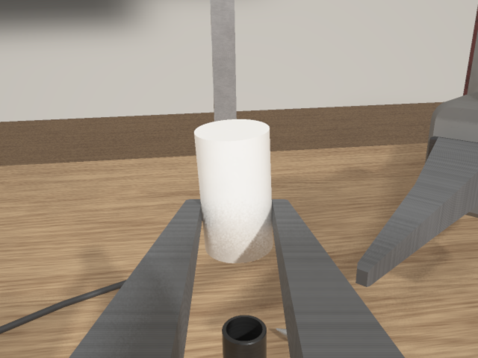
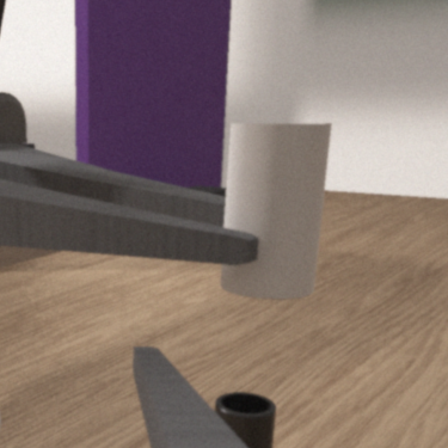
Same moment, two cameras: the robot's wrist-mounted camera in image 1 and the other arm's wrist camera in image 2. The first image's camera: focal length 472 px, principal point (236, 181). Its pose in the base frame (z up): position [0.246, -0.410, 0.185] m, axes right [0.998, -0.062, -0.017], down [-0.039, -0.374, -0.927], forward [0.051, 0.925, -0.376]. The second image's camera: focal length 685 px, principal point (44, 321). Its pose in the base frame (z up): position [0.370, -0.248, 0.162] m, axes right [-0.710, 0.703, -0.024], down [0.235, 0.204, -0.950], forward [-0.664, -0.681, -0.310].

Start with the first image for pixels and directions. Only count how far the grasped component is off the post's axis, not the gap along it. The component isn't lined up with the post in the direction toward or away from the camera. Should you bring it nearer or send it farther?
Nearer
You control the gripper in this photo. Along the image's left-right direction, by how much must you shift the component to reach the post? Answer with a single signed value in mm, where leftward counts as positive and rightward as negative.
-1 mm
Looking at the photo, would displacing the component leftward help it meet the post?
No
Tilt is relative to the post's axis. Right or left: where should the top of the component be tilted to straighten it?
right
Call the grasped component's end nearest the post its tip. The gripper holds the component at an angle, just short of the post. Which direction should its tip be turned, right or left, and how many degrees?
Left, 2 degrees
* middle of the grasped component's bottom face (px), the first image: (239, 245)
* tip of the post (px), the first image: (244, 328)
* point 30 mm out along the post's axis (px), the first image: (242, 227)
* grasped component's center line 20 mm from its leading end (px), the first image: (234, 171)
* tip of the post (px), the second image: (245, 403)
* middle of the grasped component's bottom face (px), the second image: (266, 289)
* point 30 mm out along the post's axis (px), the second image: (256, 257)
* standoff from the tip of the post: 24 mm
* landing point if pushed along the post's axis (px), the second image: (256, 404)
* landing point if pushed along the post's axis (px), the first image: (240, 323)
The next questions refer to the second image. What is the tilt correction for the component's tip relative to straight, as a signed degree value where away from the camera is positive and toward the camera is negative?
+2°
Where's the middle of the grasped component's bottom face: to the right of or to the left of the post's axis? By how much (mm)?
2 mm right
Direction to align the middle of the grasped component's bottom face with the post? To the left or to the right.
left
